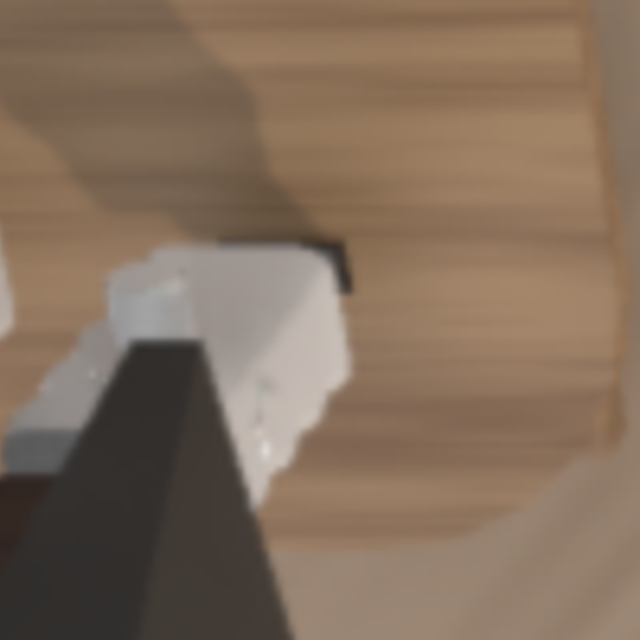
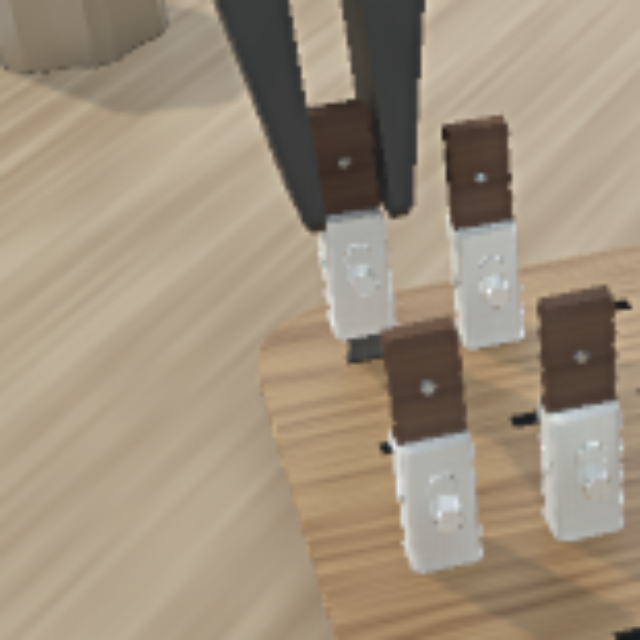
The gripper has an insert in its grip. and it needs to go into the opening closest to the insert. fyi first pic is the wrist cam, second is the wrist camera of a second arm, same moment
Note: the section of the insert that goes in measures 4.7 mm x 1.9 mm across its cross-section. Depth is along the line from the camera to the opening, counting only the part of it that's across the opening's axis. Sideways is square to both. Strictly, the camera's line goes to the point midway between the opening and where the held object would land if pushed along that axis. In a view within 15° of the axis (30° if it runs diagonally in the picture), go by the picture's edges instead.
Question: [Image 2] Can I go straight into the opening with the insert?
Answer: Yes. It's lined up and straight, so slide it straight in.

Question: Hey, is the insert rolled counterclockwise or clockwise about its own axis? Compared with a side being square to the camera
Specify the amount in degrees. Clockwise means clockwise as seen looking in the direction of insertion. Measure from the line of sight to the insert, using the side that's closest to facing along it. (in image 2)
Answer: Hard to tell from this view: somewhere between 31° clockwise and 15° counterclockwise. I'd look again from closer, or from another side.

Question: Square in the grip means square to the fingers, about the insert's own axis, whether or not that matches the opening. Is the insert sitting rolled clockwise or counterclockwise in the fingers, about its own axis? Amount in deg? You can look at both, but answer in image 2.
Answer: 0°
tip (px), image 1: (284, 269)
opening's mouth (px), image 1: (286, 267)
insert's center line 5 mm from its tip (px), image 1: (244, 322)
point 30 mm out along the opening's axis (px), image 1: (4, 633)
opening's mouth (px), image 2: (367, 355)
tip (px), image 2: (367, 354)
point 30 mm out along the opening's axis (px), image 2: (337, 129)
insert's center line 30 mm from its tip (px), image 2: (337, 127)
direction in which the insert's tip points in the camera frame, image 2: [0.06, 0.72, 0.69]
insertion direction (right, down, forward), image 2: [0.06, 0.72, 0.69]
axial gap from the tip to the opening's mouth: 0.1 mm
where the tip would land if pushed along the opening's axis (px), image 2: (367, 355)
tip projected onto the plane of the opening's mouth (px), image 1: (286, 267)

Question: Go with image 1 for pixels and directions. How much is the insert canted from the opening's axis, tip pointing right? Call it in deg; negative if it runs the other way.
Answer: 0

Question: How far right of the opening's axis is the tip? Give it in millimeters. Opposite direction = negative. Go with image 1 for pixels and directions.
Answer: 0.0

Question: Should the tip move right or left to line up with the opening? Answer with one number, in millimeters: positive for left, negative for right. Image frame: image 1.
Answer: 0.0
